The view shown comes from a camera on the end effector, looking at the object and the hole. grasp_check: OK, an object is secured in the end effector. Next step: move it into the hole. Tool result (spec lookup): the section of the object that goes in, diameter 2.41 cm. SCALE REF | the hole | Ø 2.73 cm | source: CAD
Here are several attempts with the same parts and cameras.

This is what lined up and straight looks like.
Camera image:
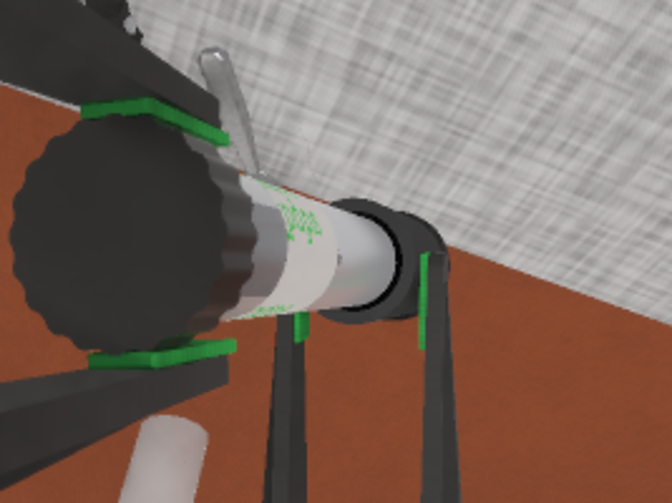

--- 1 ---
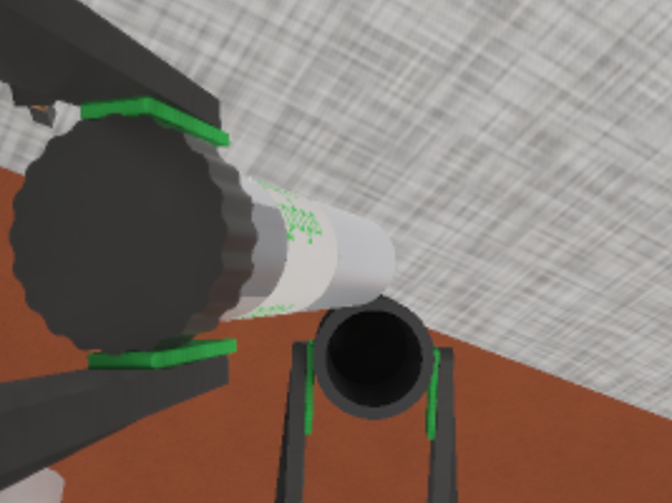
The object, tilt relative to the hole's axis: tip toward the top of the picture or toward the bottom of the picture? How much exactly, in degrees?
1° up
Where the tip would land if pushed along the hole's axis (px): (352, 262)
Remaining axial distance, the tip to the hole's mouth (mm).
Unclear when looking along the axis: about 0 to 23 mm. A side view would help.

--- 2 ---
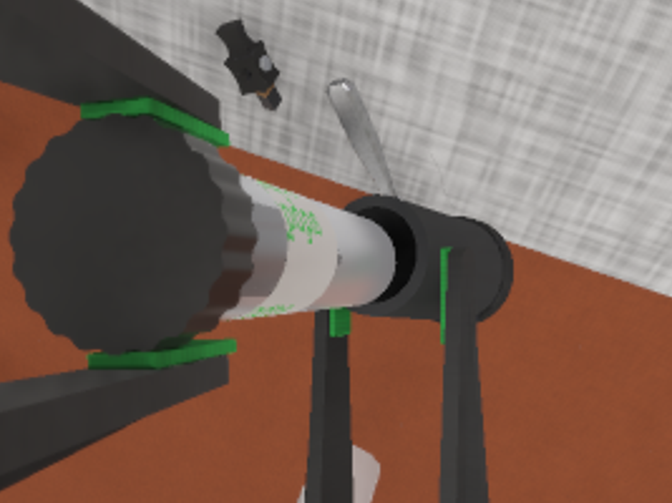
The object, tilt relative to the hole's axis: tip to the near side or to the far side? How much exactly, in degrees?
17° to the far side
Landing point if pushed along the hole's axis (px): (370, 264)
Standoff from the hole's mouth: 10 mm
